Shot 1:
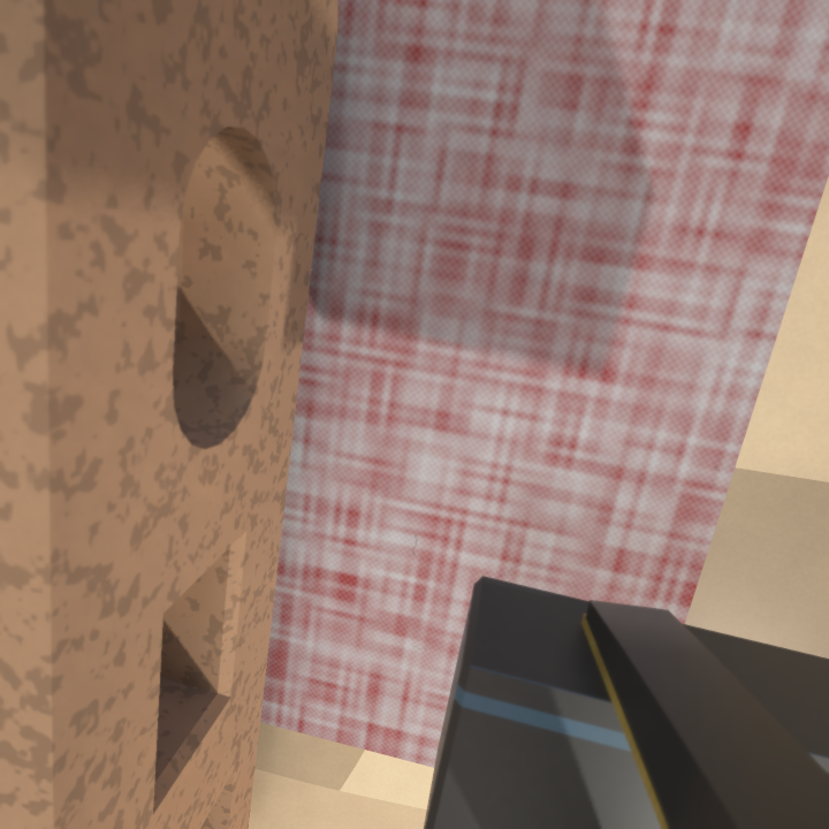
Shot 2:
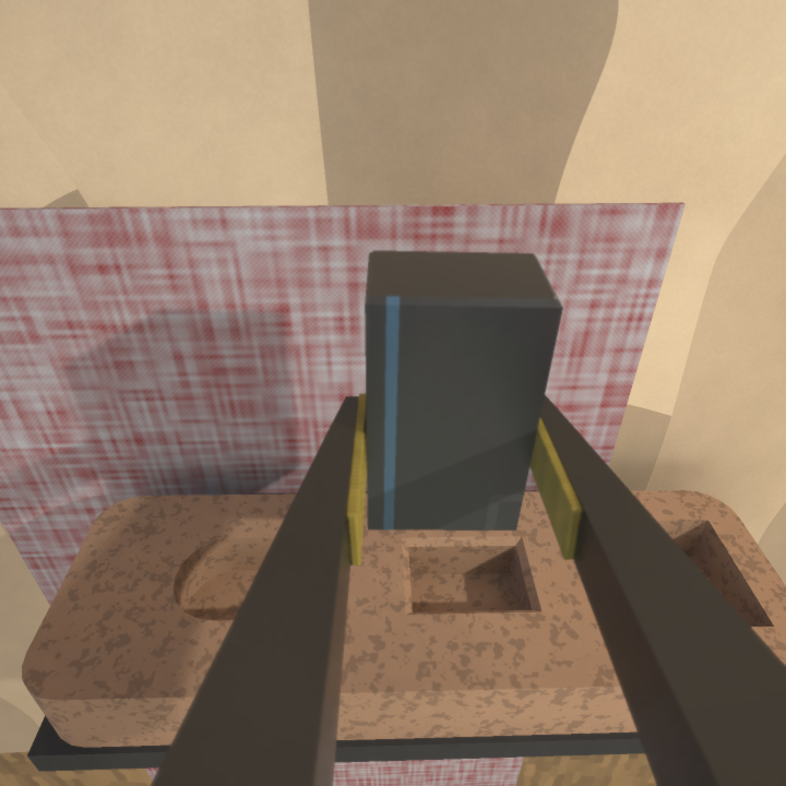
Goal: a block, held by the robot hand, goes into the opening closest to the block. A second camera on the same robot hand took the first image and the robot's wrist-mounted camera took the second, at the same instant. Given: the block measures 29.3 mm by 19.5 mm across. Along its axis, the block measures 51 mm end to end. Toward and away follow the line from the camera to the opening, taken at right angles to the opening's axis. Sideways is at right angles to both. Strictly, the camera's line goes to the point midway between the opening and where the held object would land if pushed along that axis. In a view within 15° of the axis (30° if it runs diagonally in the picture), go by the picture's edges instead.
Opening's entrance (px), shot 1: (203, 662)
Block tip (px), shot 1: (447, 713)
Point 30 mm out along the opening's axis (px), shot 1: (392, 713)
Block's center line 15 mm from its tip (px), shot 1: (566, 745)
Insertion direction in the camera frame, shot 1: [-0.97, -0.21, 0.11]
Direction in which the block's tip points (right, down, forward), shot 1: [-0.97, -0.21, 0.11]
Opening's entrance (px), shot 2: (467, 572)
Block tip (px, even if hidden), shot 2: (438, 497)
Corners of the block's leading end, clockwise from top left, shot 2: (374, 468), (497, 469), (510, 530), (372, 529)
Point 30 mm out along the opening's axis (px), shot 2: (479, 490)
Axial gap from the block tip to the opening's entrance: 37.5 mm
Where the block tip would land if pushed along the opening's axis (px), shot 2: (429, 604)
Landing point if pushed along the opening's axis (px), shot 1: (172, 640)

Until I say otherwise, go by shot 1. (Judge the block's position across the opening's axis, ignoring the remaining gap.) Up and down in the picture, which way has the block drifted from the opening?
Up

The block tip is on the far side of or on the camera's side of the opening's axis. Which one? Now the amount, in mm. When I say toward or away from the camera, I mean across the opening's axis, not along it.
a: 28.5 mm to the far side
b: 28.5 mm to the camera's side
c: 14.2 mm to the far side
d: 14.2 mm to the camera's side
d

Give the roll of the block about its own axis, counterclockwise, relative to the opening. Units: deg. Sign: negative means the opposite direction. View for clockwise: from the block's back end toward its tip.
-1.4
